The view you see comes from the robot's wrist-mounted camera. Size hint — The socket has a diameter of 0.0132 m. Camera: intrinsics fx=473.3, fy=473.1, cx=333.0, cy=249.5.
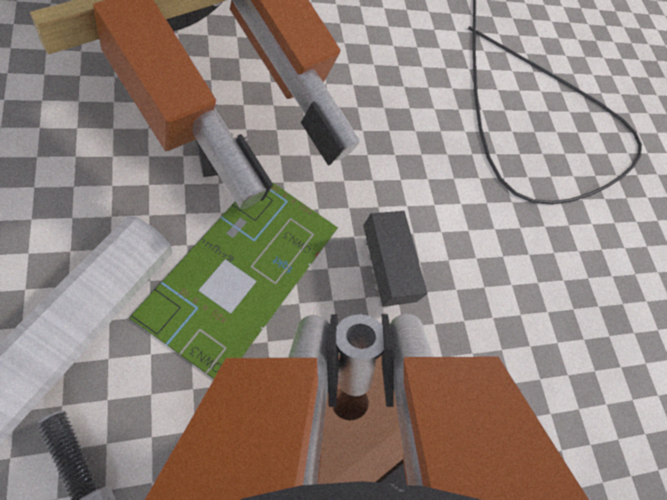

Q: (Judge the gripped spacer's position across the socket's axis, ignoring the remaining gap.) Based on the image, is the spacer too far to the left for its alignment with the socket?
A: No
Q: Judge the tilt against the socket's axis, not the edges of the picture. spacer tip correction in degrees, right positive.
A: 5
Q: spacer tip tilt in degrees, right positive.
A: -5
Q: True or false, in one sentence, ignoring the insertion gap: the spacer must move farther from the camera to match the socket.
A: True, it must move farther from the camera.
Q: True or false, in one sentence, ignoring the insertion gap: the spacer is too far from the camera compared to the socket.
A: False, it is not too far from the camera.
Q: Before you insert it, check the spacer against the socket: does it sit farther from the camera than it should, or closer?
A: Closer
